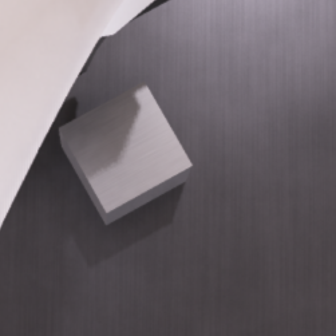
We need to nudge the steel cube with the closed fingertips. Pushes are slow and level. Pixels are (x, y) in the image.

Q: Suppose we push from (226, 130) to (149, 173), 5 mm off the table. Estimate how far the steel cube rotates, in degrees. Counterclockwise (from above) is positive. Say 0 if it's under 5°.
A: -20
